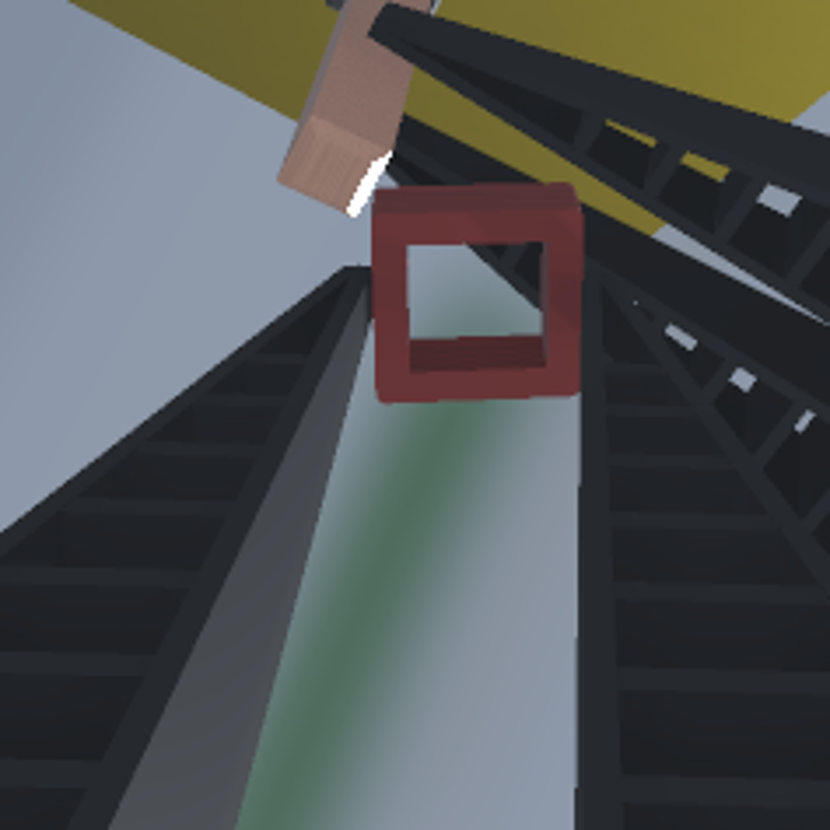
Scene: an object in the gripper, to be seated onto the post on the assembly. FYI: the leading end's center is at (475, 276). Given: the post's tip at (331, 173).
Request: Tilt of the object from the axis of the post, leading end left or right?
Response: Left
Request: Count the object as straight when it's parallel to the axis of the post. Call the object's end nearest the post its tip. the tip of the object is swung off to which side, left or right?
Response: left
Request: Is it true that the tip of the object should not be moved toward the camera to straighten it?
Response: No
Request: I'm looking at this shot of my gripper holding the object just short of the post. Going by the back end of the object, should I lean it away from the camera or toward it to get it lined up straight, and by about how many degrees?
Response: Away from the camera, 11°
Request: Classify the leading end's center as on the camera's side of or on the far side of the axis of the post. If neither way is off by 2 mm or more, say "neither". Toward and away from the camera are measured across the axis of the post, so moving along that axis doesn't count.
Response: Far side
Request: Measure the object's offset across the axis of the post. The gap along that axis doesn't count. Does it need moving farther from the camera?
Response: No.
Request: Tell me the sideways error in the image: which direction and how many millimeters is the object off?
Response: Right, 17.4 mm
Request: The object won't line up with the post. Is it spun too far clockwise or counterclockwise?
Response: It's spun 27° too far counterclockwise.
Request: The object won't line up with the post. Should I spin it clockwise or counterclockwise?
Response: Spin it 27° clockwise.
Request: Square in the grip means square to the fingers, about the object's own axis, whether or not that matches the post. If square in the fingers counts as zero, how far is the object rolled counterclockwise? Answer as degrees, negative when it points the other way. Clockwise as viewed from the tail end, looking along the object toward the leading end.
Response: +1
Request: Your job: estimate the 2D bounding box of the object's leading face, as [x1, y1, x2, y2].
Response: [372, 181, 575, 368]
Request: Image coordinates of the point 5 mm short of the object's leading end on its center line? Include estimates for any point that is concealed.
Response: (477, 296)
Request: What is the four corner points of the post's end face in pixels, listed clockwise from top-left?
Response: (315, 136), (373, 163), (347, 210), (290, 184)
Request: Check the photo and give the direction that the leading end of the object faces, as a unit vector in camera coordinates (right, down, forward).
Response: [-0.10, -0.31, 0.94]
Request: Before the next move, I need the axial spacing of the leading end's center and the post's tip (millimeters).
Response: 4.7 mm
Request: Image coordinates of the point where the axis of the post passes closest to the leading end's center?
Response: (324, 196)
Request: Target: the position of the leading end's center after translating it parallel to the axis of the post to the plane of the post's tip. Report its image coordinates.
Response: (478, 251)
